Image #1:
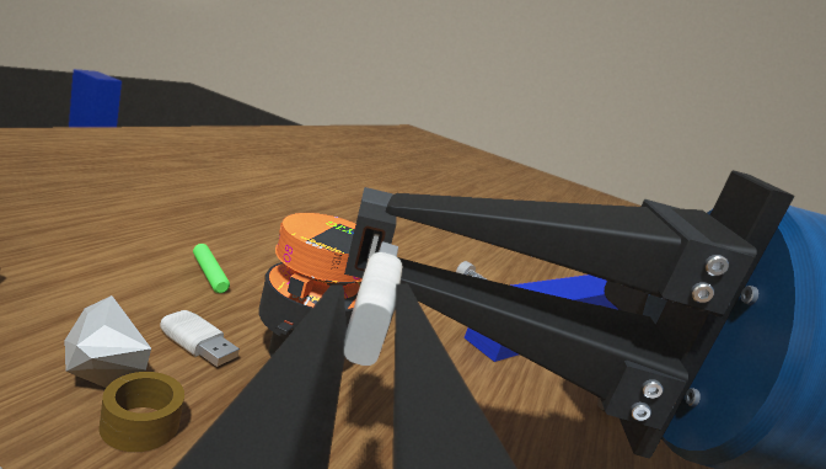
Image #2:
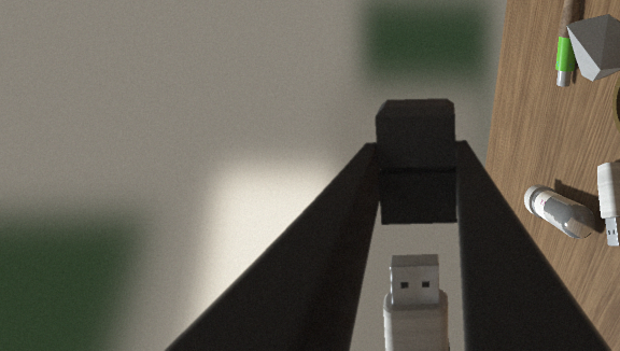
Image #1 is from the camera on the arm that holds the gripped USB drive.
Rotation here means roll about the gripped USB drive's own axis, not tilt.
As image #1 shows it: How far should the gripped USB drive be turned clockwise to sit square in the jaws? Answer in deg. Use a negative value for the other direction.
-18

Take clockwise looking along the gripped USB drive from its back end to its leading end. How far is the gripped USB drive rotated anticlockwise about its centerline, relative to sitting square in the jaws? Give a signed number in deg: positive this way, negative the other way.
-18

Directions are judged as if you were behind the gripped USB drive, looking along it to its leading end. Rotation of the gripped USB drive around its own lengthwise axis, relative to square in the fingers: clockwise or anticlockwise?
Clockwise

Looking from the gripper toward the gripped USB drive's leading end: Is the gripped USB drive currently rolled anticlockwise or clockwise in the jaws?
Clockwise
